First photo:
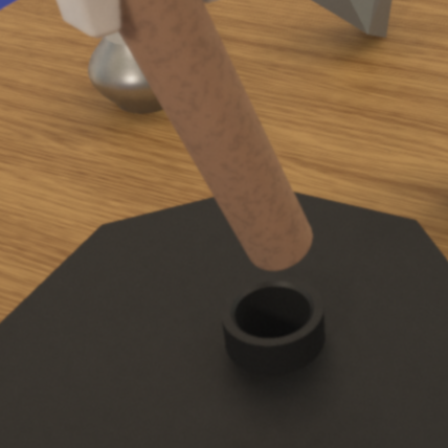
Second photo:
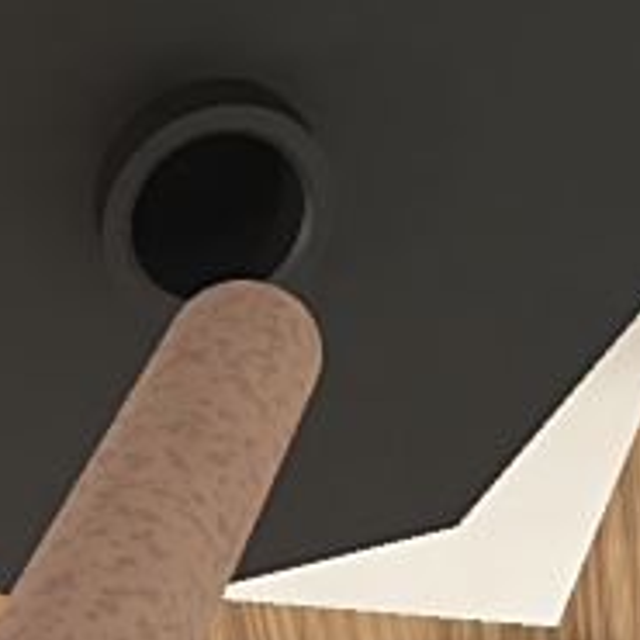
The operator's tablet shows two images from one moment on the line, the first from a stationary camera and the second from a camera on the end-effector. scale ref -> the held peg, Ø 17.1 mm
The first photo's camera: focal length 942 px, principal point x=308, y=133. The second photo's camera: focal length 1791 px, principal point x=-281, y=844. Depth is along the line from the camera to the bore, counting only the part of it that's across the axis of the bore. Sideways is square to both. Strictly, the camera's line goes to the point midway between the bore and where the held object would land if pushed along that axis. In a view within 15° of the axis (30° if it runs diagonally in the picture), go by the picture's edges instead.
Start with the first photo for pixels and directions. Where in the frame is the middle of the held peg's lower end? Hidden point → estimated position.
x=281, y=244
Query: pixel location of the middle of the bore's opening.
x=272, y=308
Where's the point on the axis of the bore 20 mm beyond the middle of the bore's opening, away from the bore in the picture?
x=266, y=250
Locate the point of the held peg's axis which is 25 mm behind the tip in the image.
x=249, y=184
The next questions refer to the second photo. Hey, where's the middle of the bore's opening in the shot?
x=218, y=223
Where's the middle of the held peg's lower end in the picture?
x=245, y=349
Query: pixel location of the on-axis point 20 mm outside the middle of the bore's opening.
x=244, y=286
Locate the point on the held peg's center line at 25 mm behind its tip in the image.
x=195, y=447
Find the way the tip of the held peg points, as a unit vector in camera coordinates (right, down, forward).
[0.41, -0.59, 0.69]
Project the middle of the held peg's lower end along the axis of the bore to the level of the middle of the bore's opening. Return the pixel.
x=213, y=268
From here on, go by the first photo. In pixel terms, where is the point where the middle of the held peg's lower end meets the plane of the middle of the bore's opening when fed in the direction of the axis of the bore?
x=287, y=317
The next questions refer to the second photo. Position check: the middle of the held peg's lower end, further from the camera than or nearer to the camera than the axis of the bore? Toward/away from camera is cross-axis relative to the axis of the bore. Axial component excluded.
Further
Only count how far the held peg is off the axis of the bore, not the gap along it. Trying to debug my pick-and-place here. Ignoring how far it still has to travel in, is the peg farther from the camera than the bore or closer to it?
Farther
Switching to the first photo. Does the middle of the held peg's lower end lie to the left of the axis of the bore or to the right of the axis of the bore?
Right
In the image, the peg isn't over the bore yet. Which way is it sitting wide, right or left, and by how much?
Right, 3.8 mm
